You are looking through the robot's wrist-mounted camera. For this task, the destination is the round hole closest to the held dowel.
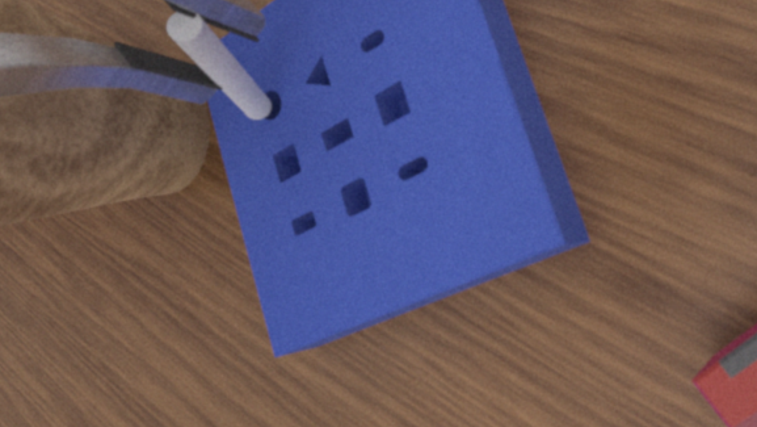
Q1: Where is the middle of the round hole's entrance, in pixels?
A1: (270, 105)

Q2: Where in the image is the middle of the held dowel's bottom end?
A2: (258, 107)

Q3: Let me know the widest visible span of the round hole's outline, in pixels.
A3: 30 px

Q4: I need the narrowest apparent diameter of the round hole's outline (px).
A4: 21 px

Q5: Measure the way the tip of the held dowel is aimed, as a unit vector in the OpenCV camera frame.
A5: [-0.02, 0.25, 0.97]

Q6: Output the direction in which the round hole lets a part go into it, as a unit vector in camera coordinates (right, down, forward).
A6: [0.45, 0.02, 0.89]

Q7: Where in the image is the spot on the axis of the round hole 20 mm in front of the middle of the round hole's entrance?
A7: (190, 89)

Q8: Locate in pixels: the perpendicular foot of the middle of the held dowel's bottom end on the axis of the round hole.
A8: (264, 104)

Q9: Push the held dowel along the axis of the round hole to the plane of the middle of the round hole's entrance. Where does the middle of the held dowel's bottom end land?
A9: (263, 108)

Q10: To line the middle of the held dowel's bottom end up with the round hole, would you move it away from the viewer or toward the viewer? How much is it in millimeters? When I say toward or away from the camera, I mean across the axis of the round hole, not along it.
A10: Toward, 2.0 mm

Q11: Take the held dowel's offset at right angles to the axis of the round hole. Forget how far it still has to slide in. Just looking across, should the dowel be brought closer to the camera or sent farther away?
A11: closer

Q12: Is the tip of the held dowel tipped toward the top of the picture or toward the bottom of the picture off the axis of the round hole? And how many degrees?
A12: Down, 19°

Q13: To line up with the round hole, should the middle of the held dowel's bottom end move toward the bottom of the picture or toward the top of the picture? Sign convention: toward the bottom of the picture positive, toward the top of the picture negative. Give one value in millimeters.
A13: -0.9

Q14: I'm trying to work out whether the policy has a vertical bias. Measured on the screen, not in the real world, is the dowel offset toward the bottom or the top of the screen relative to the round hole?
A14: Bottom

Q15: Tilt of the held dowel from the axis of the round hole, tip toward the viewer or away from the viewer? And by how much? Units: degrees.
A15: Away, 25°

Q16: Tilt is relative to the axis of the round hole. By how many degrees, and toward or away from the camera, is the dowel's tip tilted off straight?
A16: 25 degrees, away from the camera.
